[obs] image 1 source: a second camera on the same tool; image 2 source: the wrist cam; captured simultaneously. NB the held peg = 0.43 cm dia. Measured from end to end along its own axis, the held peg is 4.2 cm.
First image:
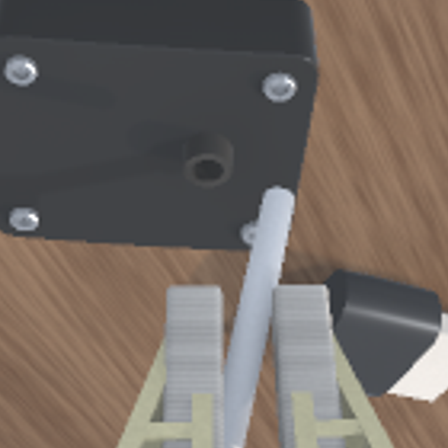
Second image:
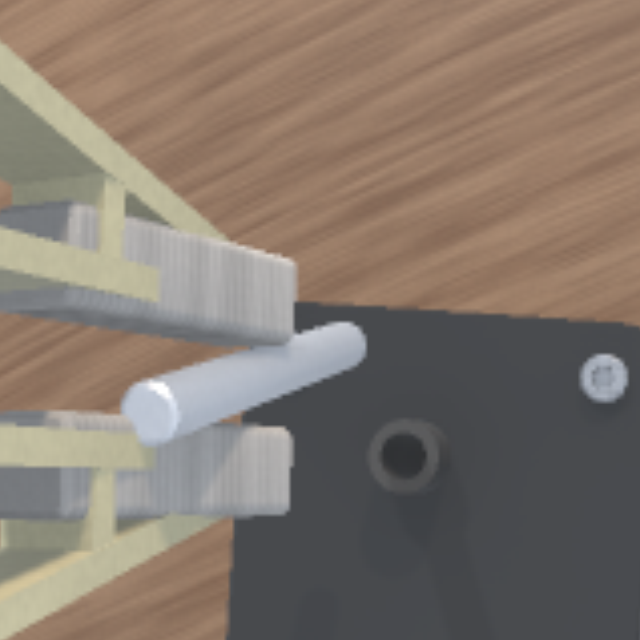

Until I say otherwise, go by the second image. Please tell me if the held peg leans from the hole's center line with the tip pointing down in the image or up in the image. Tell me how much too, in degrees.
up, 11 deg
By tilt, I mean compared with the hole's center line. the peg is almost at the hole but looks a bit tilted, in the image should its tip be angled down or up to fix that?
its tip should be angled down.
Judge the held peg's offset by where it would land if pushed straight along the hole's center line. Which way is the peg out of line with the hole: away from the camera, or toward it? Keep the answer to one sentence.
It is out of line away from the camera.
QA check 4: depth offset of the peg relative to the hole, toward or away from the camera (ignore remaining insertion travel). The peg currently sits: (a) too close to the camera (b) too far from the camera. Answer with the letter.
b
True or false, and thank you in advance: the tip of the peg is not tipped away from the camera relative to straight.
False
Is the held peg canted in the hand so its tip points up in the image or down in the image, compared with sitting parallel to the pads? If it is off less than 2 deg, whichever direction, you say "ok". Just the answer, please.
up
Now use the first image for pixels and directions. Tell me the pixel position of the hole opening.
[207, 170]
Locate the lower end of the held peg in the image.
[279, 196]
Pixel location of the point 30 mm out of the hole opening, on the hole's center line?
[208, 336]
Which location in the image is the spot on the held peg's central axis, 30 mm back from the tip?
[241, 372]
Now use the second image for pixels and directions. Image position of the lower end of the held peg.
[344, 345]
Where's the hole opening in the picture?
[403, 456]
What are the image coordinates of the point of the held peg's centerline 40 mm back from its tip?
[157, 410]
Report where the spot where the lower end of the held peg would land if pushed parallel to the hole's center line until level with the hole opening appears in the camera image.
[373, 352]
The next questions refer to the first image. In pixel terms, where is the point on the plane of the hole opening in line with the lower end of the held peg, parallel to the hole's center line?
[276, 154]
